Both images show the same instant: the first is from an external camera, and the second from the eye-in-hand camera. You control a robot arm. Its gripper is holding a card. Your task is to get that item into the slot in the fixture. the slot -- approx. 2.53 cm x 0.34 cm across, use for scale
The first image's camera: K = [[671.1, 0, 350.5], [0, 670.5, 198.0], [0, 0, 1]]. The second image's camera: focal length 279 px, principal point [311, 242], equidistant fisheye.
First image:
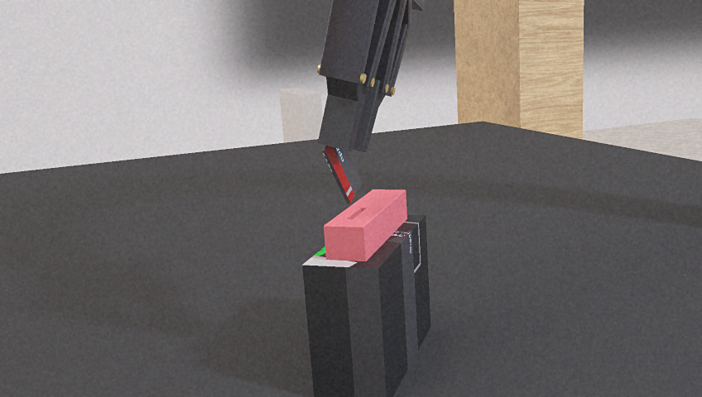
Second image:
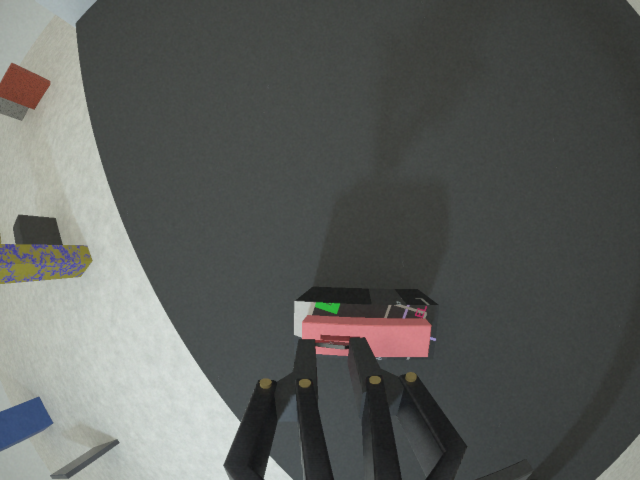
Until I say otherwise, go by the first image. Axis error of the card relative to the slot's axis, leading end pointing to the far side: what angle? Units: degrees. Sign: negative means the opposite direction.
7

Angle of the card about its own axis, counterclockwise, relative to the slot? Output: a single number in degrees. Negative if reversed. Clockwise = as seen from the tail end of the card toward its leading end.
0
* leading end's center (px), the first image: [355, 193]
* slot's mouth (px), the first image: [356, 213]
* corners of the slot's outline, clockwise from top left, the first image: [346, 219], [361, 207], [367, 207], [352, 219]
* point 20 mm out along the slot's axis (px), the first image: [354, 177]
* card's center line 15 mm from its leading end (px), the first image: [343, 169]
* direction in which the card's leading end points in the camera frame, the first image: [0.41, 0.86, 0.31]
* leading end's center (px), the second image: [339, 343]
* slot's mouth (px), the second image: [340, 338]
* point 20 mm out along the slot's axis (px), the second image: [337, 349]
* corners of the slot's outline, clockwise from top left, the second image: [320, 334], [360, 336], [359, 341], [320, 339]
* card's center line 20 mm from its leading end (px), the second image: [329, 344]
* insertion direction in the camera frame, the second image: [0.18, 0.02, 0.98]
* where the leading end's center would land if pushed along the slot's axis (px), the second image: [340, 337]
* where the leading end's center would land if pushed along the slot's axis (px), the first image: [356, 212]
